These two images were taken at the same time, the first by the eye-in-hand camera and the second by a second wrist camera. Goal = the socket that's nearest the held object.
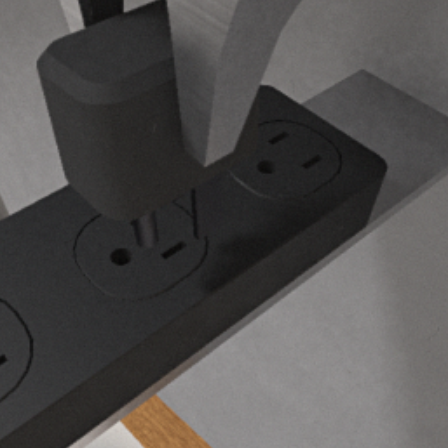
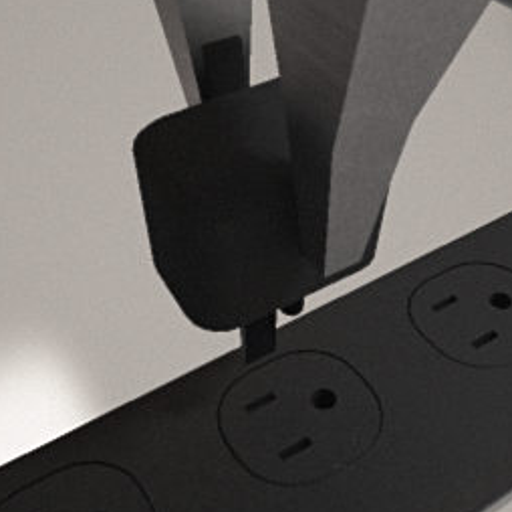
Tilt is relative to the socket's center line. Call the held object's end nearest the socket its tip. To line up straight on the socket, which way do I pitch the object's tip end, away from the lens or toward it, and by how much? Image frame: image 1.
Away from the lens, 6°

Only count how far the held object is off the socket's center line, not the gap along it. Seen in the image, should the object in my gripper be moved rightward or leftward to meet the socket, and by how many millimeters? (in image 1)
Leftward, 6.7 mm

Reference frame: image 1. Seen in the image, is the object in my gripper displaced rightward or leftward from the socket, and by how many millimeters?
Rightward, 6.7 mm

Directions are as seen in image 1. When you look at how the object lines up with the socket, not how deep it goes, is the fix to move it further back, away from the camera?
Yes

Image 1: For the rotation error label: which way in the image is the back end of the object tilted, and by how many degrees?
Left, 4°

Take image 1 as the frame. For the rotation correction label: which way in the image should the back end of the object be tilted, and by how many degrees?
Right, 4°

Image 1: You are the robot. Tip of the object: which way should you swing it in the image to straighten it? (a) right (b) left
b
